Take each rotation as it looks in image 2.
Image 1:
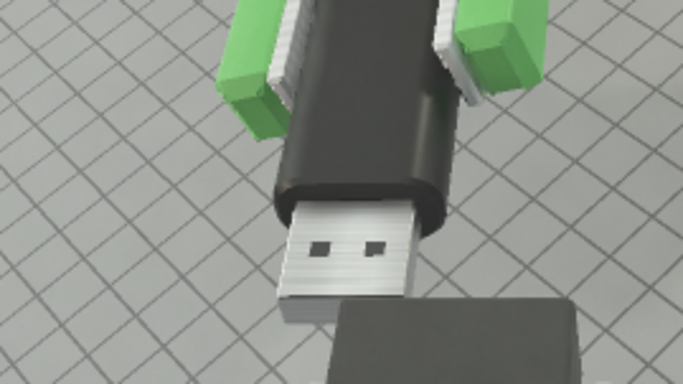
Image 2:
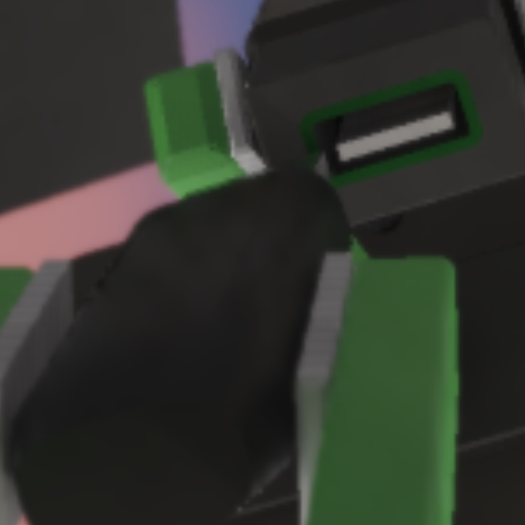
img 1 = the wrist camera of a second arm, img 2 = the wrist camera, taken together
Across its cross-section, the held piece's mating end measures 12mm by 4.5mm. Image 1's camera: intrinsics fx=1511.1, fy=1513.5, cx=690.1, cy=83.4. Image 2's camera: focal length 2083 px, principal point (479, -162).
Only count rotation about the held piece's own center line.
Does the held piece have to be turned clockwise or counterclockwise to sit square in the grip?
clockwise
